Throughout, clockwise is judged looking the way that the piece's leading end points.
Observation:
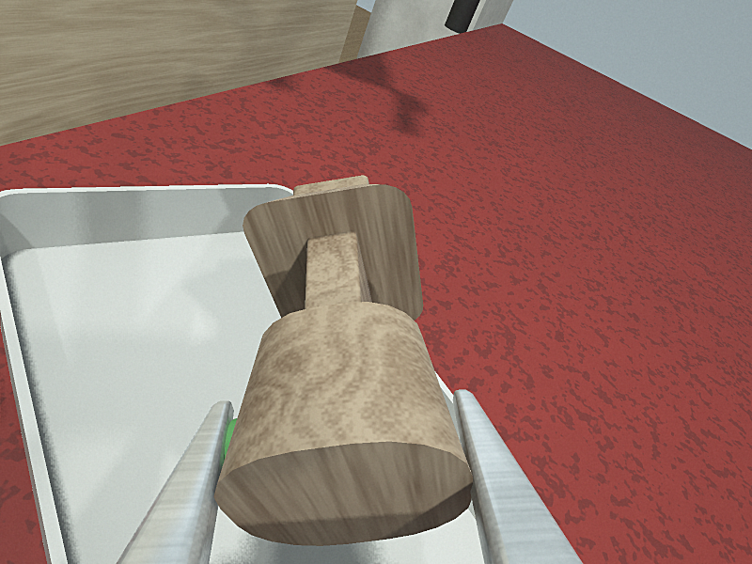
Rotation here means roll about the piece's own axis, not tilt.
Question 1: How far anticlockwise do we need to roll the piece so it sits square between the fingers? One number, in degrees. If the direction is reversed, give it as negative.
-8
